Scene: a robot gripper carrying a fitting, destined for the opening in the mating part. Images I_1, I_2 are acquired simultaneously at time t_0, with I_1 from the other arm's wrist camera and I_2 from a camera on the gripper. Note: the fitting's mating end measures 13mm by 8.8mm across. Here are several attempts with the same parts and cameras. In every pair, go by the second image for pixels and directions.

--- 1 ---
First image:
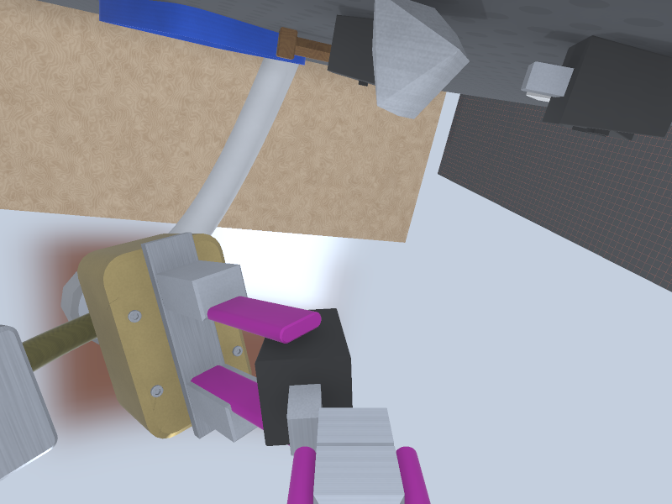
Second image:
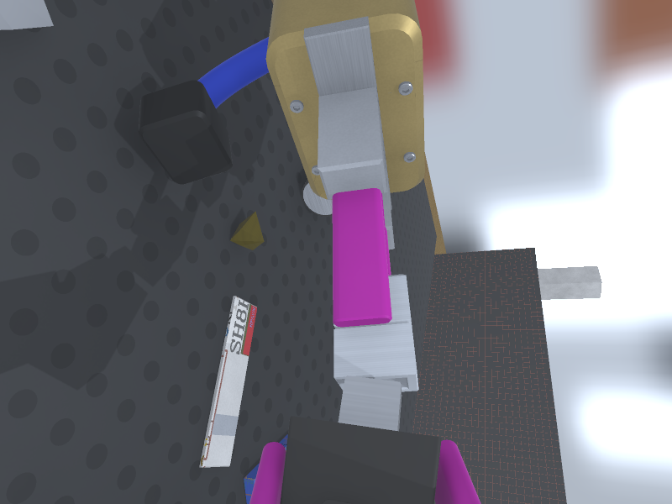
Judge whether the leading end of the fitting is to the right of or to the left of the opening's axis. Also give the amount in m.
Left, 0.0010 m

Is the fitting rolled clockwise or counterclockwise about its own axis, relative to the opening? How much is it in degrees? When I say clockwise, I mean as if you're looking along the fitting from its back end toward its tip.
Clockwise, 2°

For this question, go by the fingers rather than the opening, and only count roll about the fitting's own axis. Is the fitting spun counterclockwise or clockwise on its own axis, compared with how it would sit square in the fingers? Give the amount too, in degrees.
Counterclockwise, 8°

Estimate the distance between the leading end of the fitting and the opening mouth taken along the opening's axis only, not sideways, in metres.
0.0029 m

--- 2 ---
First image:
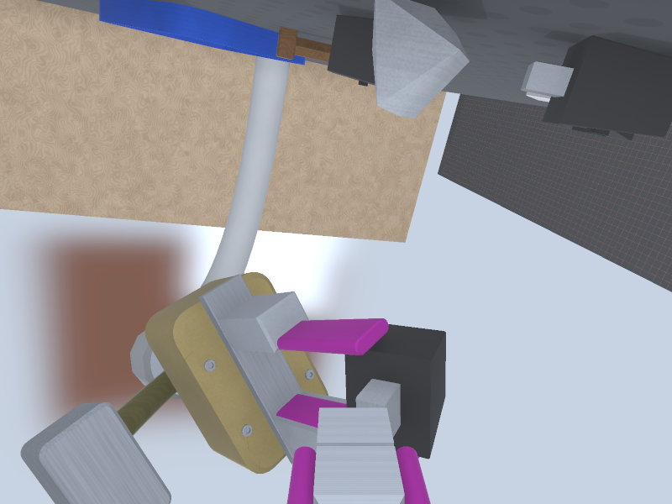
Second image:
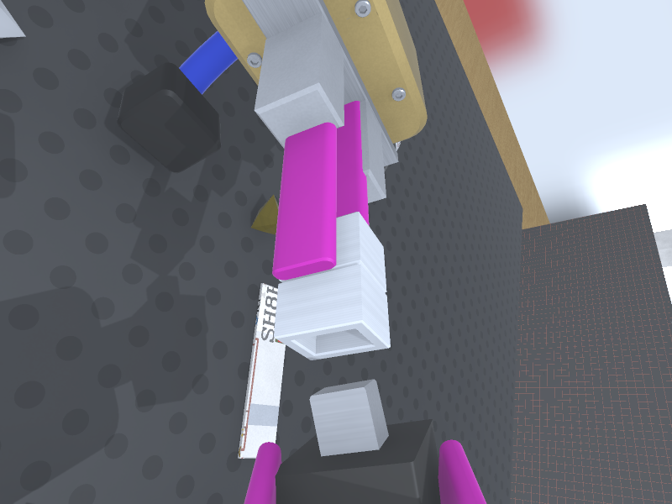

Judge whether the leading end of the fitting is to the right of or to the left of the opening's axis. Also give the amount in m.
Right, 0.0021 m

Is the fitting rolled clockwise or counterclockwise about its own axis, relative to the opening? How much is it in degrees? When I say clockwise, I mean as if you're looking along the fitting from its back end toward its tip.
Clockwise, 3°

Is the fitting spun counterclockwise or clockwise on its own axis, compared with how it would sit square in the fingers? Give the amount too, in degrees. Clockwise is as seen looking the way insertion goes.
Counterclockwise, 20°

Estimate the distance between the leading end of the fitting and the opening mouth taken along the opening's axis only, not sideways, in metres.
0.0084 m

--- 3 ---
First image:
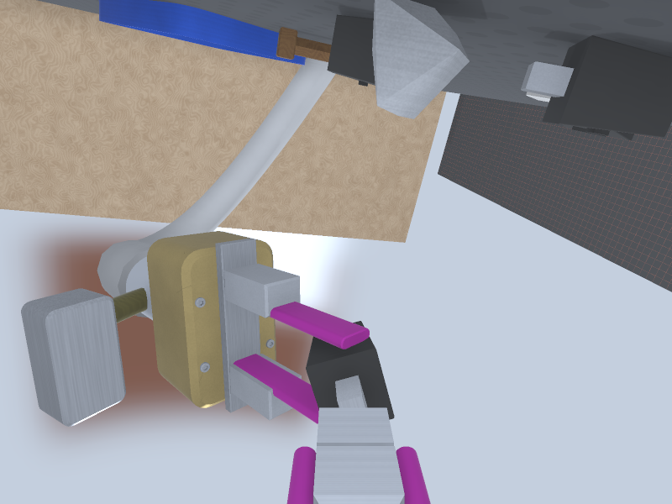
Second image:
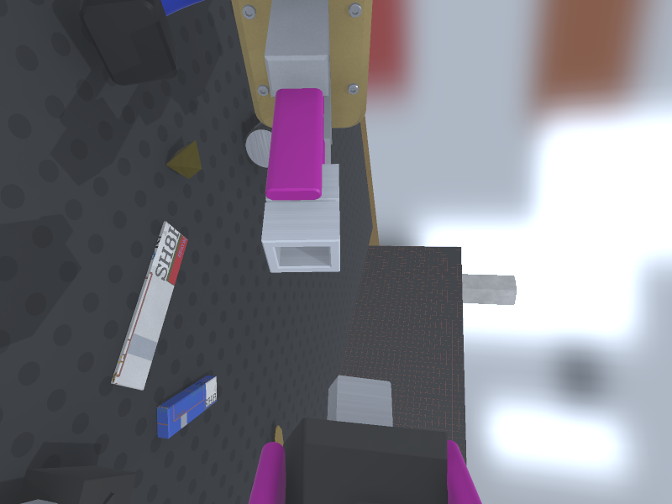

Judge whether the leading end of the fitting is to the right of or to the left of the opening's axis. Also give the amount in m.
Right, 0.0146 m

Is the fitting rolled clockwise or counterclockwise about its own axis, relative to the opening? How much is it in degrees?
Clockwise, 15°

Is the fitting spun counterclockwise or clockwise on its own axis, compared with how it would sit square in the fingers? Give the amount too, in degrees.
Clockwise, 15°

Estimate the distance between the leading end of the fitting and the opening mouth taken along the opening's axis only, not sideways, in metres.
0.0348 m
